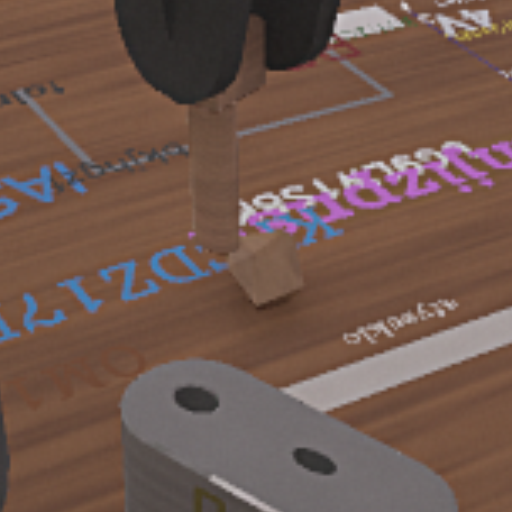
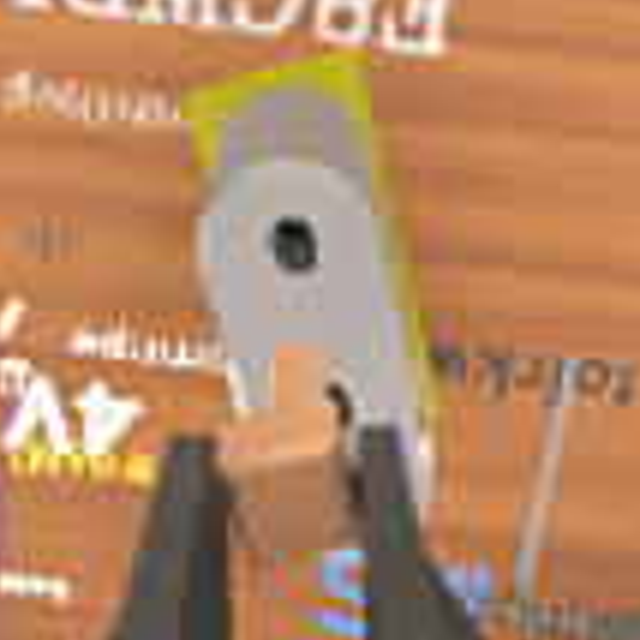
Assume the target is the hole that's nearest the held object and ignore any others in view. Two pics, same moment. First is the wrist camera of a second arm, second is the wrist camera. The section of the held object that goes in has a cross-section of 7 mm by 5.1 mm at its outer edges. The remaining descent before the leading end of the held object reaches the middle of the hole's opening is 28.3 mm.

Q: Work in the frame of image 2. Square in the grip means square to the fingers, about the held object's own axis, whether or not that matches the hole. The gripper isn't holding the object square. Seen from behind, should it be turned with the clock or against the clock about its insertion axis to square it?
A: It should be turned with the clock.
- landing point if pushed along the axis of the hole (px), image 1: [215, 408]
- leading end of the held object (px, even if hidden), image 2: [298, 371]
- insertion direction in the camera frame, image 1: [-0.06, 0.75, 0.65]
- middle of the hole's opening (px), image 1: [196, 397]
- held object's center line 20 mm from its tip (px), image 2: [293, 448]
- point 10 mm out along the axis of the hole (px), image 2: [292, 276]
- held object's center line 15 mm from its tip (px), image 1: [213, 143]

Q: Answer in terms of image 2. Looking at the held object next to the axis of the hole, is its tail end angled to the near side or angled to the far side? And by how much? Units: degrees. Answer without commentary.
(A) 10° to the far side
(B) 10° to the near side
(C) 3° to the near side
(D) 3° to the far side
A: C

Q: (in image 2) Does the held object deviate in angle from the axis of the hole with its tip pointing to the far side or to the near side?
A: far side
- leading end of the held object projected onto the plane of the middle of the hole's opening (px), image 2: [300, 277]
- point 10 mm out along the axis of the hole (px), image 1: [196, 343]

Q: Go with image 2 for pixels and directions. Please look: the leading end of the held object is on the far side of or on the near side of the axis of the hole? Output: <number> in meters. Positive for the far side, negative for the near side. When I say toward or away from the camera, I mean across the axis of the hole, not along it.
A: 0.004

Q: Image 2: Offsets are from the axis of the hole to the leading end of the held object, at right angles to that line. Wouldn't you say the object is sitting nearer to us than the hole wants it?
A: No
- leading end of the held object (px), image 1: [217, 244]
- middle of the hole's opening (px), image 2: [293, 247]
